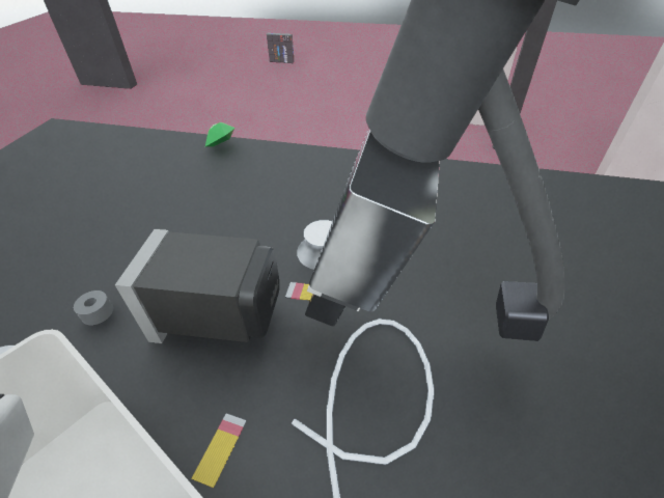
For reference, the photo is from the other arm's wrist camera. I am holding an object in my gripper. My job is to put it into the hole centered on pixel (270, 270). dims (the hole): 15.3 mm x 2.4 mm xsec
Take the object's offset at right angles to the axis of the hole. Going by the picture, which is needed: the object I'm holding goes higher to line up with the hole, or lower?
higher
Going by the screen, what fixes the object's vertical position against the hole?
Bring it higher
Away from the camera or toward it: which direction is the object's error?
Away from the camera.
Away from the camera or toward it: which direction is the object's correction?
Toward the camera.
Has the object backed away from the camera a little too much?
Yes
